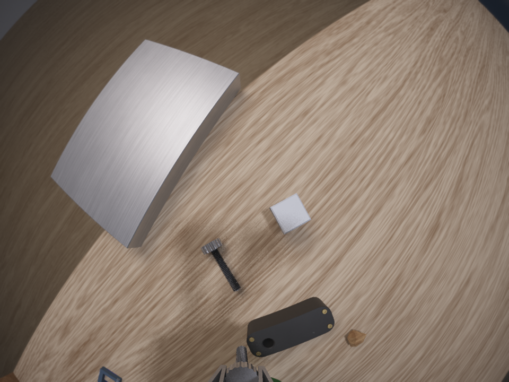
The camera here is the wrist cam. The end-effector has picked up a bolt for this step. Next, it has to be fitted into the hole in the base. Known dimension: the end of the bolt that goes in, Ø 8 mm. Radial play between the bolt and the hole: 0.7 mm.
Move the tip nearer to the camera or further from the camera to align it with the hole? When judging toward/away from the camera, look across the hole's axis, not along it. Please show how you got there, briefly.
Tip at (241, 350), hole at (268, 343)
Gap along the axis ≈ 20.8 mm
Pushed straight in, it lands at (242, 338)
Its miss has a component of 5.6 px nearer to the camera
Scale that way ≈ 1.01 px/mm
Offset = 5.6 / 1.01 = 5.5 mm
Answer: Further
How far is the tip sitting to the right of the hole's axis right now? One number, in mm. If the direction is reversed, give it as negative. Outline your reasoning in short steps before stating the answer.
Tip at (241, 350), hole at (268, 343)
Gap along the axis ≈ 20.8 mm
Pushed straight in, it lands at (242, 338)
Its miss has a component of 25.4 px to the left
Scale that way ≈ 1.21 px/mm
Offset = 25.4 / 1.21 = 21.0 mm
Answer: -21.0
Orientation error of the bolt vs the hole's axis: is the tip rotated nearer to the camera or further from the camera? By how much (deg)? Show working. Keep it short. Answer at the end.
Tip at (241, 350)
30 mm back along its center line: (241, 367)
If it were straight, that would be at (239, 371)
The difference has a component of 4.3 px nearer to the camera
At about 1.21 px/mm, that's 4.3 / 1.21 = 3.6 mm
Its rear end leans asin(3.6 / 30) = 7° that way, so its tip points further from the camera
Answer: 7° further
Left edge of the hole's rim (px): (262, 343)
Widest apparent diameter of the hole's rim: 11 px
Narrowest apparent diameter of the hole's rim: 9 px
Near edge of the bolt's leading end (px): (241, 345)
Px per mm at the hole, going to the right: 1.2
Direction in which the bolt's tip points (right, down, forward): [-0.05, 0.28, 0.96]
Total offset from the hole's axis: 21.6 mm
